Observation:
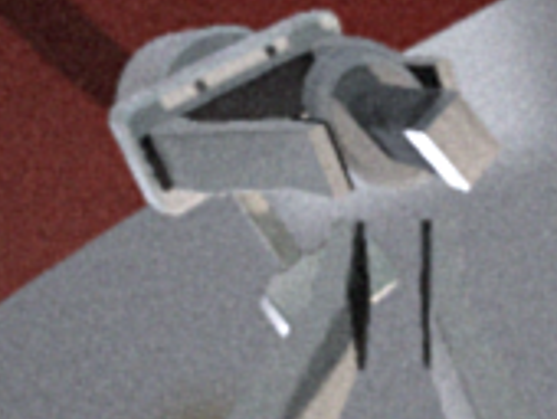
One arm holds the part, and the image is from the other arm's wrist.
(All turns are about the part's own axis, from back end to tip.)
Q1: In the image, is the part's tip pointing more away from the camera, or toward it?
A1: toward

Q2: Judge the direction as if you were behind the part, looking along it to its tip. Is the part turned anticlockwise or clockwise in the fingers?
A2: clockwise

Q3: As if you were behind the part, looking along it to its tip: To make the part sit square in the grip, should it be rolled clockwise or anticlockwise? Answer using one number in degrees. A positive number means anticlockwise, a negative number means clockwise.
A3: +21

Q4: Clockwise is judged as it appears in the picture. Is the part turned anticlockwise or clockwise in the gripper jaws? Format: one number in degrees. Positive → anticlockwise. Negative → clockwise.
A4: +21

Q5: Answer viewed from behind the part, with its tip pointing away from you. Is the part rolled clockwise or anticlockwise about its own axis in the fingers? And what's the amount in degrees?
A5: clockwise, 21 degrees
